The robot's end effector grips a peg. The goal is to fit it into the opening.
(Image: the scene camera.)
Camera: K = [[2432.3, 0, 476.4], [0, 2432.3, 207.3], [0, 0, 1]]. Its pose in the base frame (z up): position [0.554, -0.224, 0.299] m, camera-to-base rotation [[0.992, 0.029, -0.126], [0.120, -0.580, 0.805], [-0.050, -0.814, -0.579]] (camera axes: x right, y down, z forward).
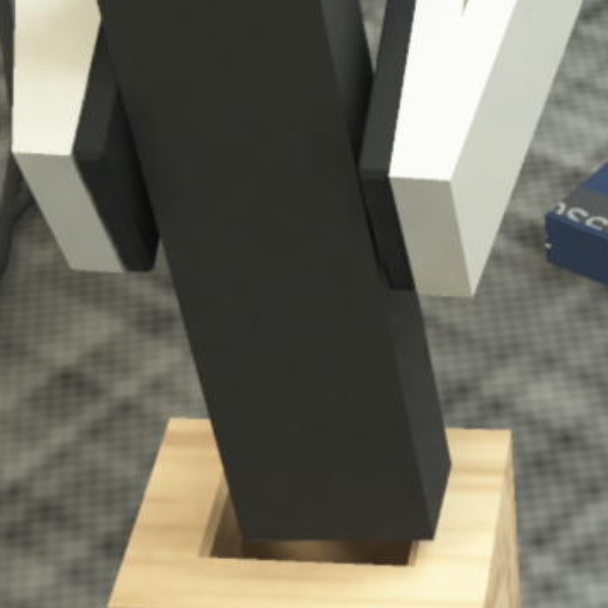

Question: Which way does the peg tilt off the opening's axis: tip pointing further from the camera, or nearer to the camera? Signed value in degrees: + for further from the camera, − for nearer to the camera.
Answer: -1
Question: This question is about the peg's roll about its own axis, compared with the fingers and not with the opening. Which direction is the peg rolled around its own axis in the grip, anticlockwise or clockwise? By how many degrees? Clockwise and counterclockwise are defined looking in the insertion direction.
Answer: 0°
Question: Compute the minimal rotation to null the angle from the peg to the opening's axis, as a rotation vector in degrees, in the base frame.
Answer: [0, 6, 0]
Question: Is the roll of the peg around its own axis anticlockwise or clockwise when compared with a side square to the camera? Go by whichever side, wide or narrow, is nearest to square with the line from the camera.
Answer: clockwise
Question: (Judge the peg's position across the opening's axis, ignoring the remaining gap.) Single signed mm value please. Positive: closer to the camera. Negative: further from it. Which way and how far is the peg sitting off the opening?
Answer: 1.5
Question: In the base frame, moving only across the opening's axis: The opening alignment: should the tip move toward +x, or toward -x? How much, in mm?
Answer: -x, 3.0 mm
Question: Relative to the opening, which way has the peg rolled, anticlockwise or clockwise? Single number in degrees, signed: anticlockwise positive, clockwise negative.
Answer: -2
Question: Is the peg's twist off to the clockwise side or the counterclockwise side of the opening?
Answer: clockwise
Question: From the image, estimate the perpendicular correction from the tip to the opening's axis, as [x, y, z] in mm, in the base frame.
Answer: [-3.0, 0.8, 0.0]
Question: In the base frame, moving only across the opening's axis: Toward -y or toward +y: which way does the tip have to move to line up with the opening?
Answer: +y
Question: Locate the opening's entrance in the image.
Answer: (316, 515)
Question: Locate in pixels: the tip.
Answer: (349, 505)
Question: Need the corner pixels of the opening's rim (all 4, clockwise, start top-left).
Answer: (230, 472), (422, 480), (407, 560), (207, 551)
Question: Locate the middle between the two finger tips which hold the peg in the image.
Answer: (249, 227)
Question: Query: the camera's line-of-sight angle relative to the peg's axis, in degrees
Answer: 50°
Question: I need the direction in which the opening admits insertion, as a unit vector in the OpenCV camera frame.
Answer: [0.05, 0.81, 0.58]
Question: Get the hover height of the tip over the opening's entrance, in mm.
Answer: 2.0 mm
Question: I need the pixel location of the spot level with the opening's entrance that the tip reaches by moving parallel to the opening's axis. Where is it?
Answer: (350, 523)
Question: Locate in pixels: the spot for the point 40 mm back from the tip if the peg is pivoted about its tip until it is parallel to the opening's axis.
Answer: (305, 98)
